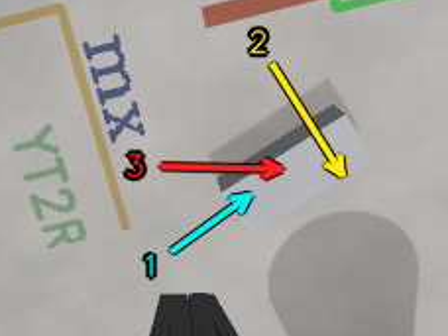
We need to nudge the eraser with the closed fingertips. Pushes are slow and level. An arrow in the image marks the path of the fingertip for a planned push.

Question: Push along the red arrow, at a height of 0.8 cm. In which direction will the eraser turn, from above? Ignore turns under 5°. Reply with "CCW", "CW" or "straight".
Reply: CCW
